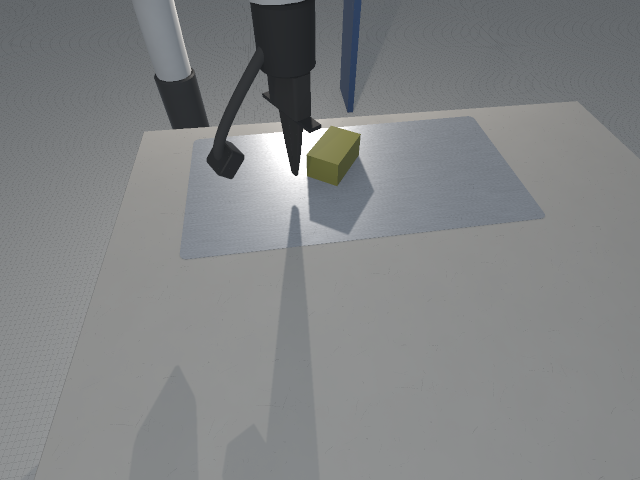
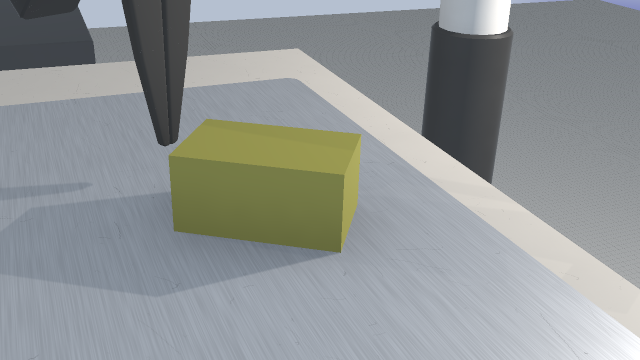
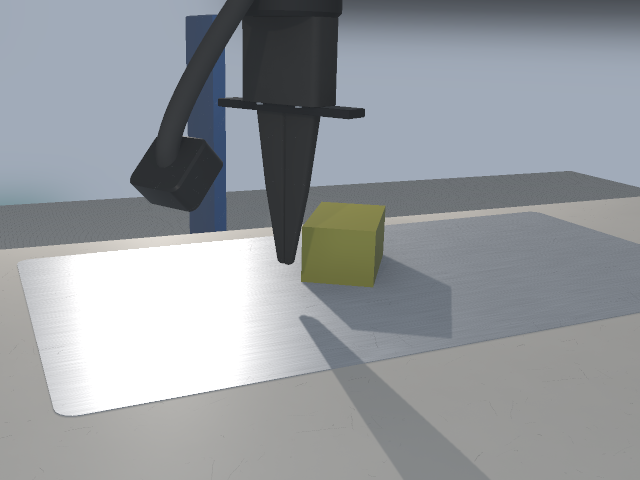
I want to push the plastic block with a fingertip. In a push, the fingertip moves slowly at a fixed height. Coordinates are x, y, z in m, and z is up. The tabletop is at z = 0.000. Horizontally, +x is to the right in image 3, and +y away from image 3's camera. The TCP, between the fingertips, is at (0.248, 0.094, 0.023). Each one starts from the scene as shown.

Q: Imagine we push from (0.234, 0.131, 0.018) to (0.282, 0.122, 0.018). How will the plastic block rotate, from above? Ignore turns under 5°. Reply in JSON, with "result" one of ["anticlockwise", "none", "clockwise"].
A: {"result": "anticlockwise"}

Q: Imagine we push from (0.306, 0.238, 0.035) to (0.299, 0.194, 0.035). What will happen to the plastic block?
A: It slides along with almost no turn.

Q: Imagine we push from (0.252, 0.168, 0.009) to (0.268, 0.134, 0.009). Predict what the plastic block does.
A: It slides, and turns counterclockwise by about 20° (seen from above).
